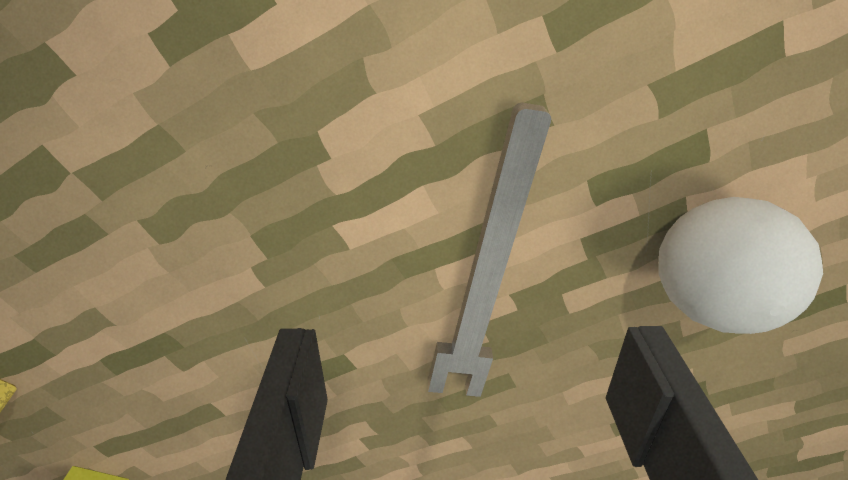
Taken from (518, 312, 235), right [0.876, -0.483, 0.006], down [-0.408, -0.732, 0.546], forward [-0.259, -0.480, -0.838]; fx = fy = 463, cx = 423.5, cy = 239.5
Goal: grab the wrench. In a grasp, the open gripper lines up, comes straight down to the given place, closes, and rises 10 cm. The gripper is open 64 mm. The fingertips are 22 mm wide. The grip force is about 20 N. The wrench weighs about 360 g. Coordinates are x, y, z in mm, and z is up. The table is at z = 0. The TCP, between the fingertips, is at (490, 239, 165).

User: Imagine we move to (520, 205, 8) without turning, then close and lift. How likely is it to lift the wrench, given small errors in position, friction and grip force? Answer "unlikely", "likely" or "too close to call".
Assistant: too close to call

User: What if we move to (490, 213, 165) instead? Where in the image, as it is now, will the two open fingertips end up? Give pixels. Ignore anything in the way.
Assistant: (384, 428) and (645, 426)

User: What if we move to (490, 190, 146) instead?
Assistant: (427, 411) and (637, 410)
